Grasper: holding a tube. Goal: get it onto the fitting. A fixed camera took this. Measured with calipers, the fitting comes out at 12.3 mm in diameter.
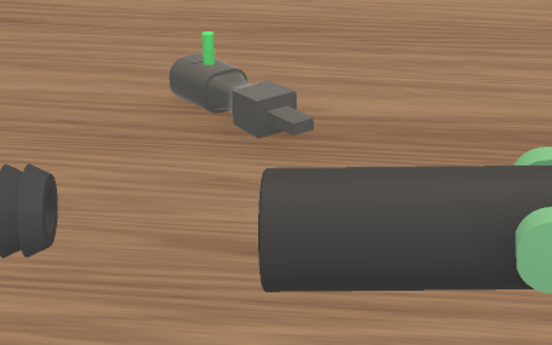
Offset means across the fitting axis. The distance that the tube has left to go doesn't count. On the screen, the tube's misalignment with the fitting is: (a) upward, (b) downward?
(b) downward
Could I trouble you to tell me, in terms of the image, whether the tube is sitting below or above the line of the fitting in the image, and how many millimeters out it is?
Below, 2.8 mm
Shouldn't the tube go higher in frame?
Yes
